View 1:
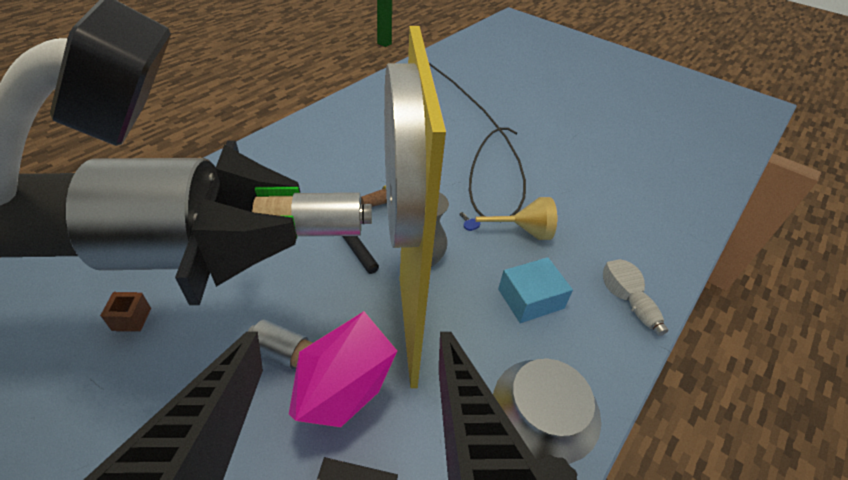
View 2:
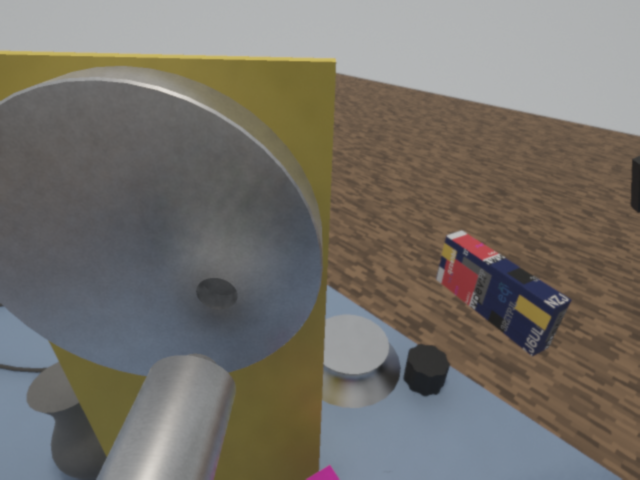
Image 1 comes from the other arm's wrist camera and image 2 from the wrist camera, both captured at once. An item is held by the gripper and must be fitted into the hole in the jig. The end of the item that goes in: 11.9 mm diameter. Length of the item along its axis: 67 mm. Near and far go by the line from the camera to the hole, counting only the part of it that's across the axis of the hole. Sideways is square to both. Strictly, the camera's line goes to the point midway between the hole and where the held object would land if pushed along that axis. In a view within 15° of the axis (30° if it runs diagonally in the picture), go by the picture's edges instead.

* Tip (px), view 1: (371, 214)
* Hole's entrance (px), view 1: (391, 194)
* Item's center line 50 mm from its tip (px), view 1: (286, 215)
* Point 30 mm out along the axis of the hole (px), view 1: (337, 196)
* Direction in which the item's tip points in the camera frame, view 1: [1.00, -0.01, 0.07]
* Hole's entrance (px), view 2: (217, 294)
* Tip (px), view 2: (199, 365)
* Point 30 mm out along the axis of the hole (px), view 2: (190, 375)
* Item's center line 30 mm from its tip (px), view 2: (163, 465)
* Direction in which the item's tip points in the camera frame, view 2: [0.05, -0.56, 0.83]
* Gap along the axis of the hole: 11.1 mm
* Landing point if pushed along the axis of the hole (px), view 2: (207, 339)
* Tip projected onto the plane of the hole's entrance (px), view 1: (390, 213)

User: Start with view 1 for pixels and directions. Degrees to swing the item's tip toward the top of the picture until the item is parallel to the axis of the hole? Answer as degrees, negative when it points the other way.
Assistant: 1

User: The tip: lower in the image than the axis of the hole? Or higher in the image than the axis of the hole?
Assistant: Lower

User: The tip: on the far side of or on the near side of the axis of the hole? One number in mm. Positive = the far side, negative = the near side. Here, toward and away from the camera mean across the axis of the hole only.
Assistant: 17.3

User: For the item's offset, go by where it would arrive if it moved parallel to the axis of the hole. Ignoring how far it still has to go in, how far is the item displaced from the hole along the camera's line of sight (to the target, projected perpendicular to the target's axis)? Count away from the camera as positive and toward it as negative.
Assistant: +17.3 mm

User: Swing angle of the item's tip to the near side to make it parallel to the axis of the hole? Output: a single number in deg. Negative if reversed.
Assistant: -3
